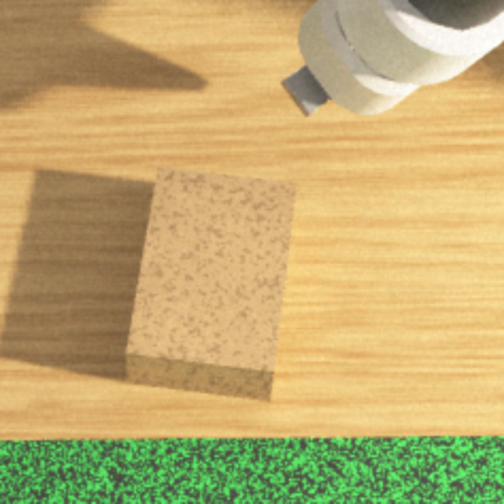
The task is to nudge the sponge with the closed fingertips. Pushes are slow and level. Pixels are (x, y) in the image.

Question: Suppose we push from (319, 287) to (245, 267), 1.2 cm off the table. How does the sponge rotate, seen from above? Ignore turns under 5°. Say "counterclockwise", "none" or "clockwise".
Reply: counterclockwise

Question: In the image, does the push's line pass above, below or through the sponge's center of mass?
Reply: Above it

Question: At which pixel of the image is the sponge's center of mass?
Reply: (213, 282)

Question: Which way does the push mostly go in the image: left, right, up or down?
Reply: left
